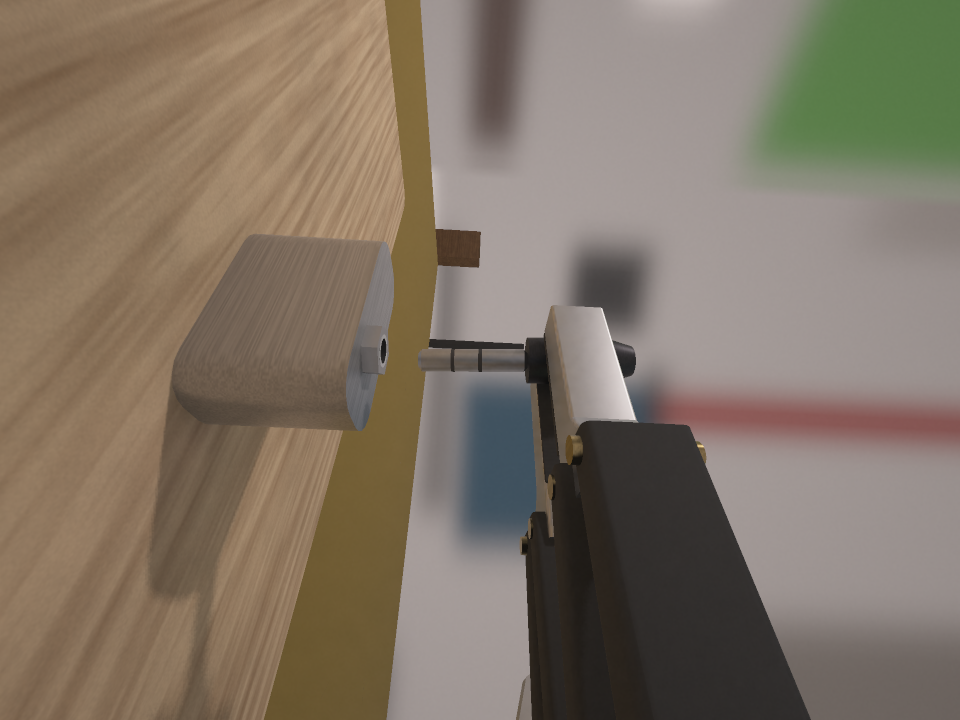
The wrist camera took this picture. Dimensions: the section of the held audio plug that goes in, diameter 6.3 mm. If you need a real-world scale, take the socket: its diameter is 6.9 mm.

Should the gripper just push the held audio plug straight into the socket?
Not yet. Swing the held audio plug's back end 3° toward the bottom of the picture and 2° further from the camera, pivoting on its tip. Shift the held audio plug 2.0 mm toward the top of the picture and 3.2 mm nearer to the camera. Then guide it straight in.
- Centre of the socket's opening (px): (383, 351)
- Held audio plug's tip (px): (419, 360)
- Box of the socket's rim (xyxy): [380, 338, 386, 363]
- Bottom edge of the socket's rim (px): (382, 363)
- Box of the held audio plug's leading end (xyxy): [417, 352, 420, 368]
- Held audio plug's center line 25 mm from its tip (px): (508, 360)
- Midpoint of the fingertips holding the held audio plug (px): (562, 352)
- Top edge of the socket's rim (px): (384, 338)
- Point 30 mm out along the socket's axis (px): (494, 356)
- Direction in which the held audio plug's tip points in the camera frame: [-1.00, 0.00, 0.02]
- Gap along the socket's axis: 9.4 mm
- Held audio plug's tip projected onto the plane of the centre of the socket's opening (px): (385, 358)
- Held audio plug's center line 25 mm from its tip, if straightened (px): (508, 364)
